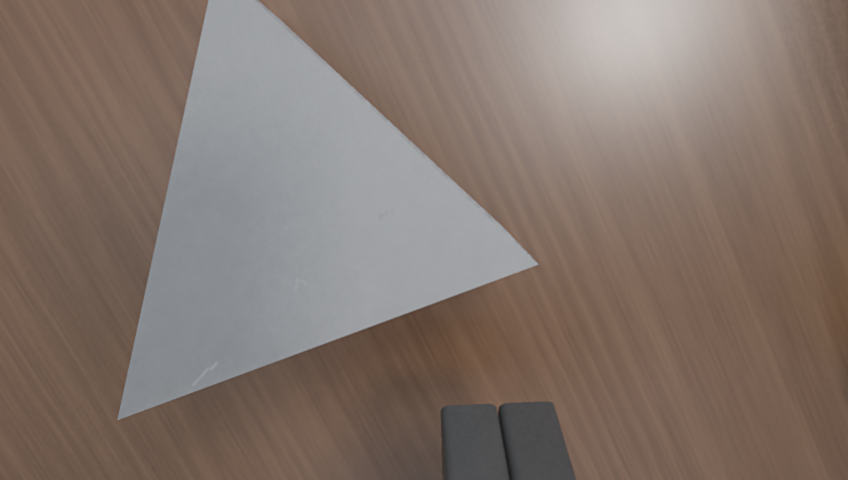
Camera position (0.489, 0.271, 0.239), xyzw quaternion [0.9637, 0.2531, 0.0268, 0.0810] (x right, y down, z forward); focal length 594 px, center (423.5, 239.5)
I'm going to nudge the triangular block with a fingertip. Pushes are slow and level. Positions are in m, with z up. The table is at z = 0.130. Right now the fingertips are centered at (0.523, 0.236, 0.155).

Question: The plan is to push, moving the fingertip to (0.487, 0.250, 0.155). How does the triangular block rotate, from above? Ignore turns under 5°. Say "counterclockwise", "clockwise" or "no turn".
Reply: no turn

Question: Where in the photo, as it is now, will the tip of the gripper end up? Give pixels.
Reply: (335, 262)

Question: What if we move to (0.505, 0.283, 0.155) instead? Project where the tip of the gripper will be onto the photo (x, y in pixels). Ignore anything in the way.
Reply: (558, 120)
